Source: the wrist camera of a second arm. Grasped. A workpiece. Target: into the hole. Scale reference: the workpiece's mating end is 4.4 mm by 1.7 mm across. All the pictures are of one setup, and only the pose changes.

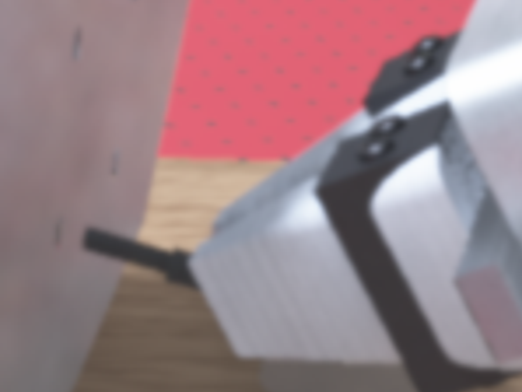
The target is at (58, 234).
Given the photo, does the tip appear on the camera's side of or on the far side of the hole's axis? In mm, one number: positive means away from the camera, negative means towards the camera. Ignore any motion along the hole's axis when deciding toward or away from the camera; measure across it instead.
-1.9
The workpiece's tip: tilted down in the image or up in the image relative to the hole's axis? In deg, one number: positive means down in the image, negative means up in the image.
-3
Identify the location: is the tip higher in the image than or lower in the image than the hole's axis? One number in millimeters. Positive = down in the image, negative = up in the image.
-0.3

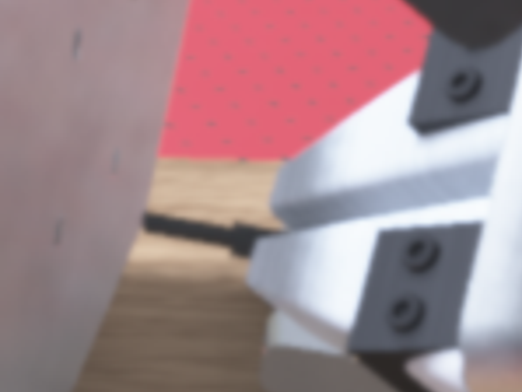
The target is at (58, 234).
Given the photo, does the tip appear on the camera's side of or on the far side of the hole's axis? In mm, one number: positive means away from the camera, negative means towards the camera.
-2.2
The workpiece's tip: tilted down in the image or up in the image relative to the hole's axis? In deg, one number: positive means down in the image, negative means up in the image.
+3
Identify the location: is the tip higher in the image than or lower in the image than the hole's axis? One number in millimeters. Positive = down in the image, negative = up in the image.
-4.5

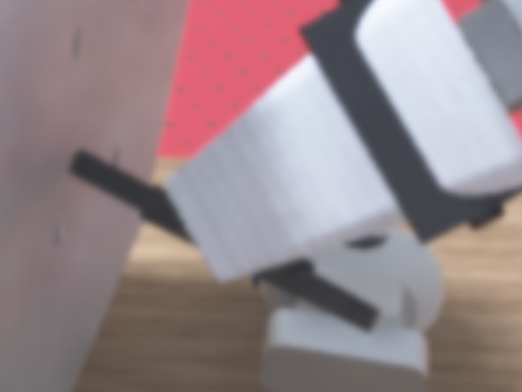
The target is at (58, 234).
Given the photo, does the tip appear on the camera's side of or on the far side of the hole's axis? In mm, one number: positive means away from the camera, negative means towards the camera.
-2.8
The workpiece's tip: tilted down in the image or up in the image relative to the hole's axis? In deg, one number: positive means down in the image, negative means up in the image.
-14
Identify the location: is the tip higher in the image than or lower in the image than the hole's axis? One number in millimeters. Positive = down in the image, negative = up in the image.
-10.8
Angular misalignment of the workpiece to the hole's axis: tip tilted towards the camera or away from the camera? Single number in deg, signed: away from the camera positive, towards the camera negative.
+6

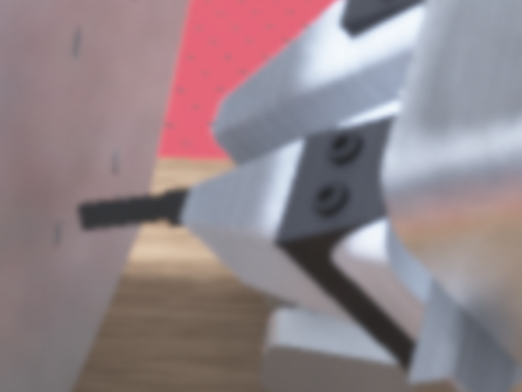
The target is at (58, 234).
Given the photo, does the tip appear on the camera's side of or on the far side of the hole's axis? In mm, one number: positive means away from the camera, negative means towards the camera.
-1.3
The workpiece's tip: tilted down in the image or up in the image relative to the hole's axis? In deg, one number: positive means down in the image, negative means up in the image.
+20
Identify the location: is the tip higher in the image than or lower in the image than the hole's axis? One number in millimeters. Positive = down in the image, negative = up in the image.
-3.0

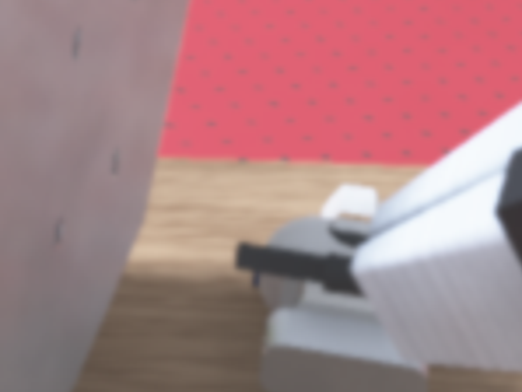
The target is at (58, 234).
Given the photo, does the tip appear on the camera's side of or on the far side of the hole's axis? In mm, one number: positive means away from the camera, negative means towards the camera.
+3.5
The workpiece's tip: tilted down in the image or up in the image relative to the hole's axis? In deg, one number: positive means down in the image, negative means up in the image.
+4
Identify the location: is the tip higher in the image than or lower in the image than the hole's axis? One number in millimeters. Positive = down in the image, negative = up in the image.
-2.9

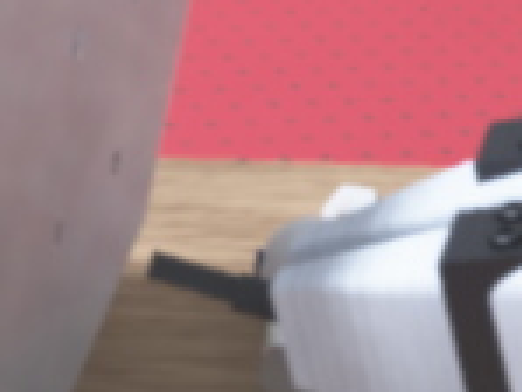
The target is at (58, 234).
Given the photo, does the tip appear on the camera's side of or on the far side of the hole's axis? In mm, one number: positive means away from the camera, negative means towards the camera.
+0.5
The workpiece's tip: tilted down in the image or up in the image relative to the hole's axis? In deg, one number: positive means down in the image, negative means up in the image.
-3
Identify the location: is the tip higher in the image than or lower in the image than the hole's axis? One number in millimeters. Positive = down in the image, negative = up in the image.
+1.1
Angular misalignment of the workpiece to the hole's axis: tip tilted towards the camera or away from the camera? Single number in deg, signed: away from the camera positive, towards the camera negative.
-9
